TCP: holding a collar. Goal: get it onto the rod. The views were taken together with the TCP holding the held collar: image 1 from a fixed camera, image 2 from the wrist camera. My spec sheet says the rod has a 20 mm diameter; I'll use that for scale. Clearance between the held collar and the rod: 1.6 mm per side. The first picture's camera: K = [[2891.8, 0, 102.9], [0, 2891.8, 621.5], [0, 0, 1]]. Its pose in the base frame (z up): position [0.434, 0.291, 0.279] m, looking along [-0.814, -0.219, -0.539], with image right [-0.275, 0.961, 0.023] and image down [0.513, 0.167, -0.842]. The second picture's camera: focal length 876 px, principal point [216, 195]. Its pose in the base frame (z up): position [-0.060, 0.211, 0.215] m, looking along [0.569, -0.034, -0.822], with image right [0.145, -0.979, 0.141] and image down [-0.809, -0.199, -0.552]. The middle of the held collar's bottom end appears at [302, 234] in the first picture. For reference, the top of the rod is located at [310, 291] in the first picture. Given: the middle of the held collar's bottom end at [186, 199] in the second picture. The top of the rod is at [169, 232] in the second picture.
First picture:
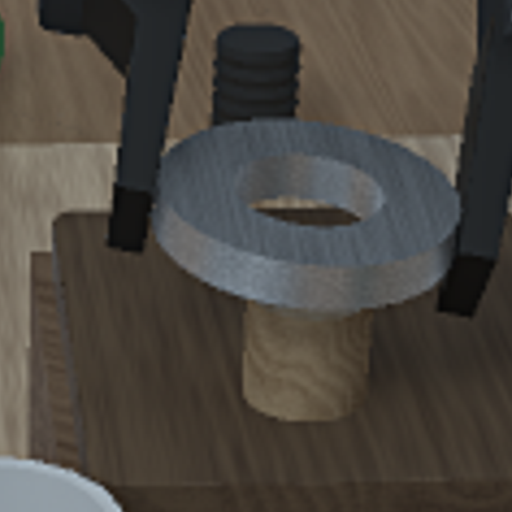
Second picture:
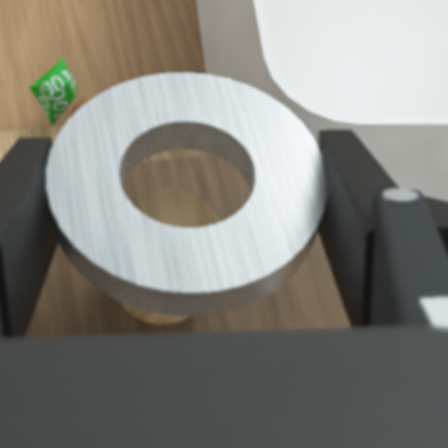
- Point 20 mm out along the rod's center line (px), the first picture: [318, 174]
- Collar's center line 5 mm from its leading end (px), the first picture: [306, 205]
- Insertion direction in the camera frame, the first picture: [-0.02, 0.84, 0.54]
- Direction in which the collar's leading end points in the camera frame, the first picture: [-0.09, 0.80, 0.59]
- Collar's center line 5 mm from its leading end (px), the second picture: [187, 182]
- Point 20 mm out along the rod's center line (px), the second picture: [181, 170]
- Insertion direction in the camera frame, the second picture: [-0.14, 0.55, 0.82]
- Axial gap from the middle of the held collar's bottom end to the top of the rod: 10.2 mm
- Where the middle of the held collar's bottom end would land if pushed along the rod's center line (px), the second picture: [179, 229]
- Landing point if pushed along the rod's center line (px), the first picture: [298, 293]
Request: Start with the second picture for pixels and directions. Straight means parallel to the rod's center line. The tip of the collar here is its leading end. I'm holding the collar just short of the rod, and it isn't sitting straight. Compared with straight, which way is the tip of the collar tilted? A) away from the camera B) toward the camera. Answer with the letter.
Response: B
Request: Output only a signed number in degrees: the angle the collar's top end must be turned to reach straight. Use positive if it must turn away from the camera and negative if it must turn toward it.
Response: -3
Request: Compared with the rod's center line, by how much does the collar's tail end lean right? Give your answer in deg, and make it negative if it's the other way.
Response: -5
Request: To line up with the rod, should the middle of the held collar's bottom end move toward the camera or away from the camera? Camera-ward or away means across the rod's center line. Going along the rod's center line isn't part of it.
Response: Toward
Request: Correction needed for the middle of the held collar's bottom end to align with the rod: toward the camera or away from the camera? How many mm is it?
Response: Toward, 1.1 mm
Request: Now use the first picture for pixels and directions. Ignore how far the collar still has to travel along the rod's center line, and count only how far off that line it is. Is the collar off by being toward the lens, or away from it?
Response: Toward the lens, 0.8 mm.
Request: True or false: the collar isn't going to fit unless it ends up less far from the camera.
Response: False
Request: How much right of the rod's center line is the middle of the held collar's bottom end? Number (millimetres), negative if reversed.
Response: -1.9
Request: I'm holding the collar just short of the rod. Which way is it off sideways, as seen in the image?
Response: Left.
